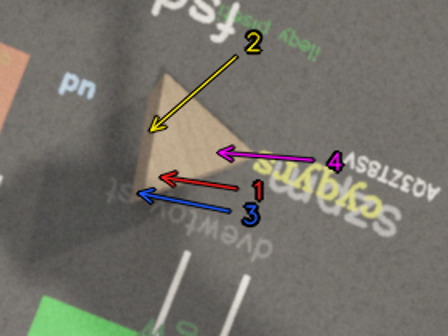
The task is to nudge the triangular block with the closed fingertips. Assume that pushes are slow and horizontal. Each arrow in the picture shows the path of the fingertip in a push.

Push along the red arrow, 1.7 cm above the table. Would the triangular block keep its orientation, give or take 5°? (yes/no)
no

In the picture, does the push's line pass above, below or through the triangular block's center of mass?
Below it

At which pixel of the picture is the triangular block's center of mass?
(179, 148)

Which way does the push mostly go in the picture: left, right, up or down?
left

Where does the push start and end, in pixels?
From (236, 188) to (162, 177)
